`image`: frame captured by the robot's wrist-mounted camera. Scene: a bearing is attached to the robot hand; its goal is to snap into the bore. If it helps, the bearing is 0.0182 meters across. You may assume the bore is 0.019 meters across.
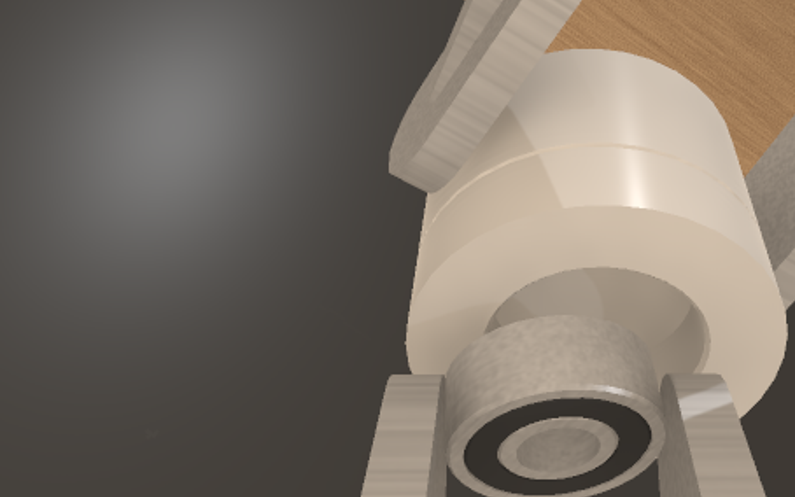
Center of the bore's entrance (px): (596, 350)
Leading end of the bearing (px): (549, 379)
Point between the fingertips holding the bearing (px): (553, 408)
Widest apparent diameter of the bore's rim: 218 px
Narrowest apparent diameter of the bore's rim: 149 px
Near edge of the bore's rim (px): (593, 271)
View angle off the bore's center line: 50 deg
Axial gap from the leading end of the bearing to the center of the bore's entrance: 1.5 mm
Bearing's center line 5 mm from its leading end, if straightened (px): (550, 429)
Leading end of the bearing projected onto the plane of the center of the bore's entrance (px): (549, 364)
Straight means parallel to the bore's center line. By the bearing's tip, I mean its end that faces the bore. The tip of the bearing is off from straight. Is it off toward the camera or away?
toward
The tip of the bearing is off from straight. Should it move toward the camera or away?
away
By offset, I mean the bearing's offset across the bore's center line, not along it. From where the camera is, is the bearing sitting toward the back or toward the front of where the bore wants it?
back
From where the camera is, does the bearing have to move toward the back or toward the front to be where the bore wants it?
front
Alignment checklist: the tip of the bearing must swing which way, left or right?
right
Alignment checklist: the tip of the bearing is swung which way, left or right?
left
